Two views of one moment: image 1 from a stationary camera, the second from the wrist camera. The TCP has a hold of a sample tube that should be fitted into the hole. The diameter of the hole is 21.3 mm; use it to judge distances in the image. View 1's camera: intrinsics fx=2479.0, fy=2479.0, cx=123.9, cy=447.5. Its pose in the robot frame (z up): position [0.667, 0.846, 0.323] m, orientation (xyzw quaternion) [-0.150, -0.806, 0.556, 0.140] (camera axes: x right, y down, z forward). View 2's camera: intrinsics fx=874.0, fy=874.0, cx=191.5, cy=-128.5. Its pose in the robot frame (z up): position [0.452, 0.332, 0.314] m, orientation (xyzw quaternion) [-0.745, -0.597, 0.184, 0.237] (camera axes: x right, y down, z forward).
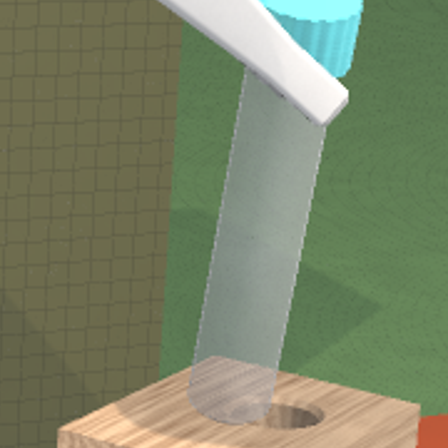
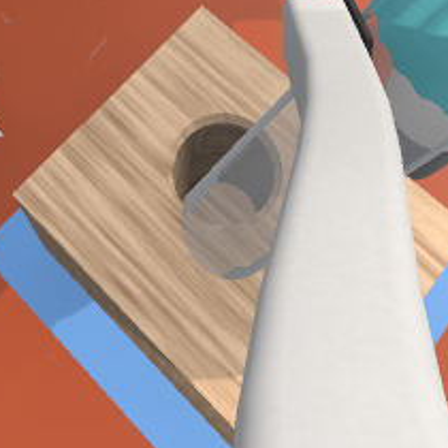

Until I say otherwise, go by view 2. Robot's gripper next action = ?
Swing the sample tube's back end 16° left, pivoting on its lower end. Shift the sample tube 11.7 mm up in the image. Then push it straight in.
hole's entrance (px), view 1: (274, 411)
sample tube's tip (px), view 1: (228, 402)
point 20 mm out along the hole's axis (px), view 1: (281, 331)
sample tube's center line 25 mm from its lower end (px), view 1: (245, 313)
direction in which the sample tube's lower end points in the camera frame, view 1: [-0.13, 0.81, 0.57]
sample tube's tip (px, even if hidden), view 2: (228, 226)
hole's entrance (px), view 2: (223, 170)
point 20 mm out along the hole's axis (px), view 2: (228, 139)
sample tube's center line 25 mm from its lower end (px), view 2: (271, 190)
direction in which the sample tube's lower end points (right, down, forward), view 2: [-0.28, 0.57, 0.77]
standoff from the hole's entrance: 2.5 mm
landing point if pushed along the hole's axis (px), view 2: (227, 229)
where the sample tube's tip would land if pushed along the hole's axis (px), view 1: (227, 412)
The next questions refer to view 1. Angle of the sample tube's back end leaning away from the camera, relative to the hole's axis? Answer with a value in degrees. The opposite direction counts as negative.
-15
